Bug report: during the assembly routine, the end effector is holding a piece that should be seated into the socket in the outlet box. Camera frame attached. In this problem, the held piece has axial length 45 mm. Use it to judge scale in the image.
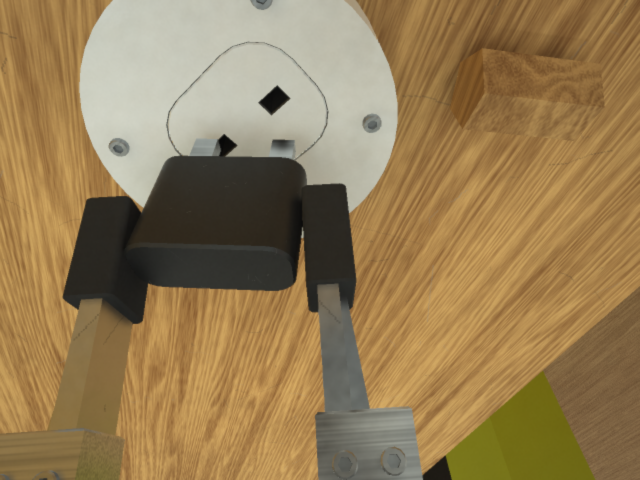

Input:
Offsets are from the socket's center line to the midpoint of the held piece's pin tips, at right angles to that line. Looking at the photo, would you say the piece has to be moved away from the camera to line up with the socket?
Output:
No
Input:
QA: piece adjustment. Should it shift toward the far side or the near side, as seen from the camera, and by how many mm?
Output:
Near side, 2.9 mm
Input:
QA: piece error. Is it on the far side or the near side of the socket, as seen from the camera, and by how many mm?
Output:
Far side, 2.9 mm
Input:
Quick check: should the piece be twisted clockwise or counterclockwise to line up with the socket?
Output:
counterclockwise
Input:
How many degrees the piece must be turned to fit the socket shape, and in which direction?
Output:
39.0° counterclockwise
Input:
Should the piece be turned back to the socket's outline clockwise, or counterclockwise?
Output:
counterclockwise
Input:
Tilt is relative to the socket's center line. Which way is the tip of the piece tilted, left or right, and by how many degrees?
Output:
Right, 4.9 degrees
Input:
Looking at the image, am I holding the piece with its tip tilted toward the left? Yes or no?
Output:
No
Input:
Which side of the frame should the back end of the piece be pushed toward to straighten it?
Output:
Right
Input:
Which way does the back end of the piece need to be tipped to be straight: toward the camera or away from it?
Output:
The back end needs to be tipped toward the camera.
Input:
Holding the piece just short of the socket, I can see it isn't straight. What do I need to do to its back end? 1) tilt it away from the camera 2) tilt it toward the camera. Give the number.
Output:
2
